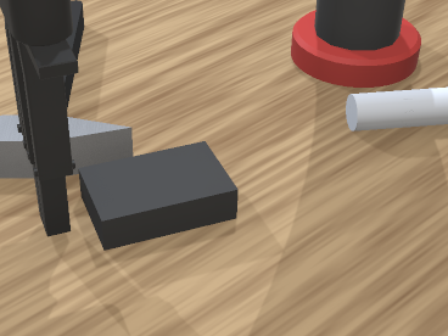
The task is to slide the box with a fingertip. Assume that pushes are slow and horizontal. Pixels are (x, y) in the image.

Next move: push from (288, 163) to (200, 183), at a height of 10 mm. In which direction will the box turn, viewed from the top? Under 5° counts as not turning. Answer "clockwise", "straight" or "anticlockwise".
straight
